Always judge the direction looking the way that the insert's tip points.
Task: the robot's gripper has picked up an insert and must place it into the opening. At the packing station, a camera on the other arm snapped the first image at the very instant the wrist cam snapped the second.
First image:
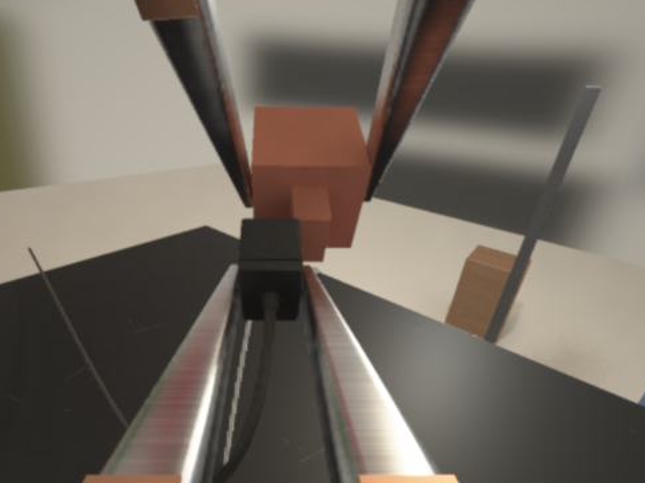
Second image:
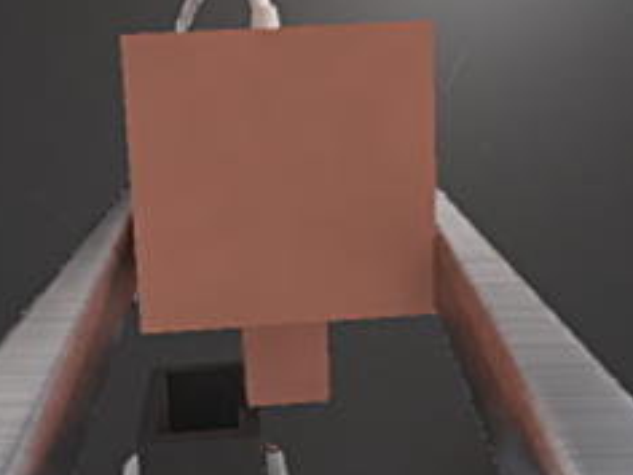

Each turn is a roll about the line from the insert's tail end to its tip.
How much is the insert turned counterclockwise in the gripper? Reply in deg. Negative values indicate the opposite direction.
+5
